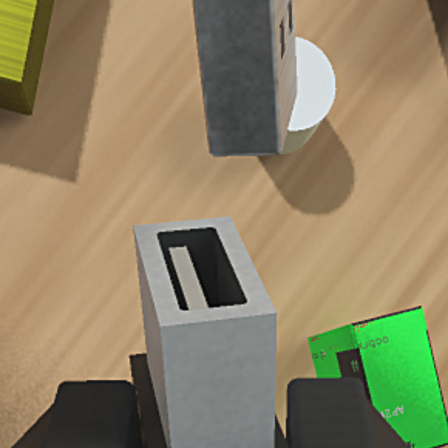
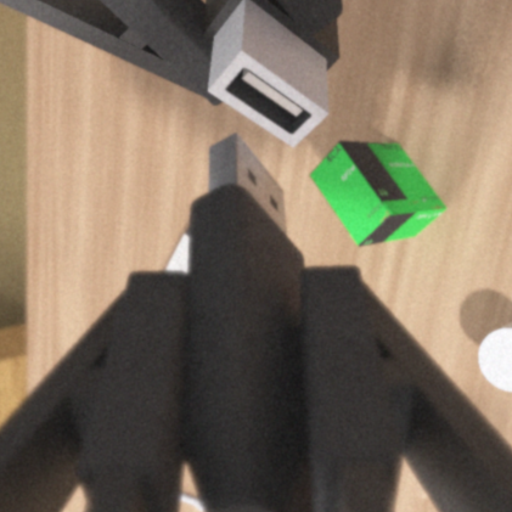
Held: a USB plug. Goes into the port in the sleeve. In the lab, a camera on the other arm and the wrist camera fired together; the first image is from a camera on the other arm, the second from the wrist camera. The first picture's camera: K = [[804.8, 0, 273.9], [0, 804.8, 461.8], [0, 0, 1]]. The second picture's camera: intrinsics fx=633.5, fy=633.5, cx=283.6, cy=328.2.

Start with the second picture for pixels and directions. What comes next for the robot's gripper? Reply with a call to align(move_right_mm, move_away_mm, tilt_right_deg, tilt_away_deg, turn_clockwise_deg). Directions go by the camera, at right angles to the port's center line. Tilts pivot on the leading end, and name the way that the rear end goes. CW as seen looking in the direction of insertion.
align(2.6, -3.5, -4, 2, -20)
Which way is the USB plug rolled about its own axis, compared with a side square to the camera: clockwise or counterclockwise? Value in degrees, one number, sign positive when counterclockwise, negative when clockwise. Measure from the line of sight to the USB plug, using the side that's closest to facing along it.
32
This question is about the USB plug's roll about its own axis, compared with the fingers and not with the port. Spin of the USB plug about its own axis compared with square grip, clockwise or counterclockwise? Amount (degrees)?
counterclockwise, 31°
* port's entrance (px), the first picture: (199, 265)
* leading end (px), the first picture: (256, 123)
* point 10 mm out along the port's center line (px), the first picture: (192, 125)
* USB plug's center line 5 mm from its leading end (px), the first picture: (250, 40)
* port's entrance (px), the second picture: (269, 102)
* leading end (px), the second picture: (247, 169)
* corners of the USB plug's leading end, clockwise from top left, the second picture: (207, 146), (236, 130), (284, 189), (257, 203)
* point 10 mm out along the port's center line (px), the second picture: (267, 150)
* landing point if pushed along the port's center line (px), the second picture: (250, 121)
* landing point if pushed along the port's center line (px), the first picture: (256, 260)
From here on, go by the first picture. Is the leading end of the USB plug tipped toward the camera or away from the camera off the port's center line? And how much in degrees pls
toward, 1°
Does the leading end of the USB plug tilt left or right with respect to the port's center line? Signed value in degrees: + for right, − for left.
4
